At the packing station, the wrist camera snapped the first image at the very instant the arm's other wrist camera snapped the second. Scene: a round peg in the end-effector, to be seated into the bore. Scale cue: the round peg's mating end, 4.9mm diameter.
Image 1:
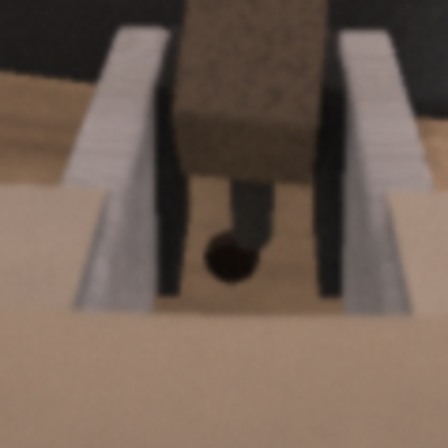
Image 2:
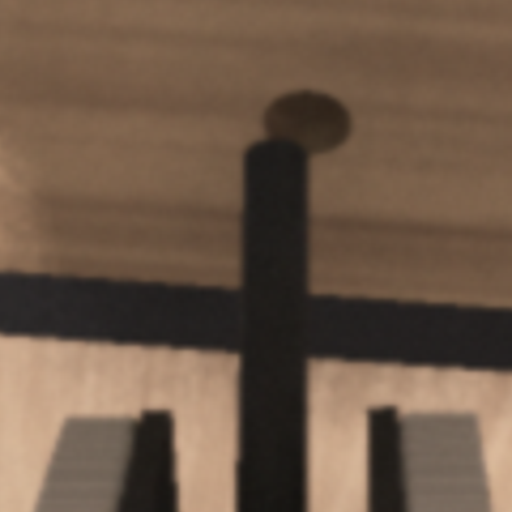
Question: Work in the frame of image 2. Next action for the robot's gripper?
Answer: Tilt the round peg's rear end 3° left and 9° toward the camera, pivoting on its leading end. Move the round peg 2.1 mm right and 3.3 mm toward the camera. Then guide it straight in.

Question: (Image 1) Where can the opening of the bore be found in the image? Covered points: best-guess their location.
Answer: (231, 256)

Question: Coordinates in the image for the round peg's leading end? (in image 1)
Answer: (252, 231)

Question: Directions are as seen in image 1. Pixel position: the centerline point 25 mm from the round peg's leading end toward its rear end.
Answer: (252, 173)

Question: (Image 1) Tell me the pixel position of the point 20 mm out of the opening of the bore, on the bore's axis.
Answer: (236, 241)

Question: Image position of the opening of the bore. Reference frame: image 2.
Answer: (307, 123)

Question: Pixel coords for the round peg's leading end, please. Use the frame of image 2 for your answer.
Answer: (276, 157)

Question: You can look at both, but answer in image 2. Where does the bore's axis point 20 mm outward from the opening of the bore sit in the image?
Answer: (292, 334)

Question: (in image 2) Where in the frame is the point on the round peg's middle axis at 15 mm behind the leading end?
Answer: (273, 330)

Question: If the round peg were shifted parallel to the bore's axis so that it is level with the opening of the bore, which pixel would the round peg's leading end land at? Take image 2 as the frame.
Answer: (276, 152)

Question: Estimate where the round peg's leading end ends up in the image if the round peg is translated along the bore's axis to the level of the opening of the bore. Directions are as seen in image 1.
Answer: (252, 232)
